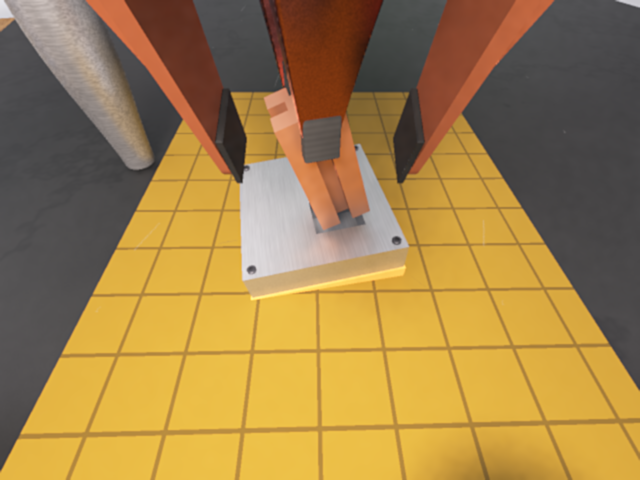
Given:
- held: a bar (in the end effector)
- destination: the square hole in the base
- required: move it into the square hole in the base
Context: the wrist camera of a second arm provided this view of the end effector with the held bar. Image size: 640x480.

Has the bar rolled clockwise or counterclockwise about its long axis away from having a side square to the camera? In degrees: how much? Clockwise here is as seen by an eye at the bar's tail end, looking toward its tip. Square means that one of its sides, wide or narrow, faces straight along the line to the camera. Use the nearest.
Counterclockwise, 2 deg

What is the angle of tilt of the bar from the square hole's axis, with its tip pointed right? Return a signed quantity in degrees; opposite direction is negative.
12

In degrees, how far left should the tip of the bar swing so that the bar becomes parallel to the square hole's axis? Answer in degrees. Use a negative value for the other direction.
12
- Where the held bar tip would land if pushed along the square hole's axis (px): [339, 210]
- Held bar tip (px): [339, 203]
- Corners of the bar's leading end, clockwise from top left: [311, 196], [353, 178], [370, 211], [323, 230]
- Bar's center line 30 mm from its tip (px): [326, 168]

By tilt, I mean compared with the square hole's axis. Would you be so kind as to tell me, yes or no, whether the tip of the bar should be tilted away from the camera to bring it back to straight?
No

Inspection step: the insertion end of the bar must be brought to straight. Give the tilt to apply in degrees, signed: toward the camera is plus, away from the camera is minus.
4°
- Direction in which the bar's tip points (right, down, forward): [0.29, 0.53, 0.80]
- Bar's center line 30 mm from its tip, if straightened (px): [337, 164]

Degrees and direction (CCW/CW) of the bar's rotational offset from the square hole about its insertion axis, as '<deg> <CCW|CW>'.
4 CCW
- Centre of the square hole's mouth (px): [335, 211]
